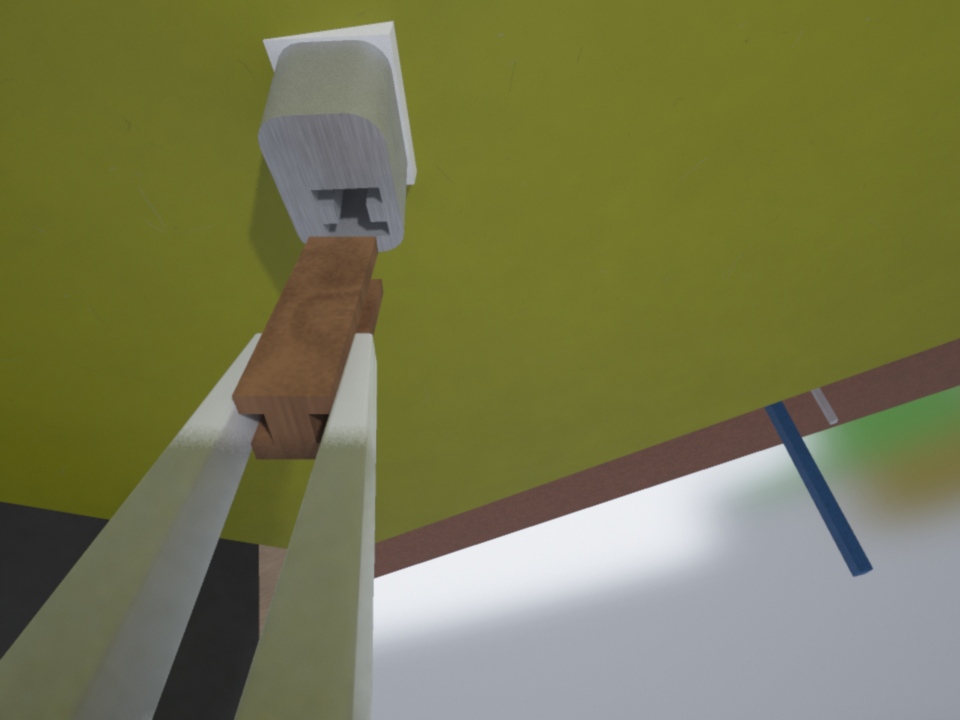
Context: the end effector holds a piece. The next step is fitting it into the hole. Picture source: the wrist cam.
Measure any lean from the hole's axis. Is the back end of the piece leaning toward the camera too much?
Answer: Yes

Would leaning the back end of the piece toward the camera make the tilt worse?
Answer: Yes

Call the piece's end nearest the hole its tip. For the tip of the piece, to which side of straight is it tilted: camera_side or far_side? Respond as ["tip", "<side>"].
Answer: ["tip", "far_side"]

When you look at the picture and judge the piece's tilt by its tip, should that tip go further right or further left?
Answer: The tip should go further left.

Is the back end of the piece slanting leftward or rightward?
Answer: It slants leftward.

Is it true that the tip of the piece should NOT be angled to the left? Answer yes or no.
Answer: no
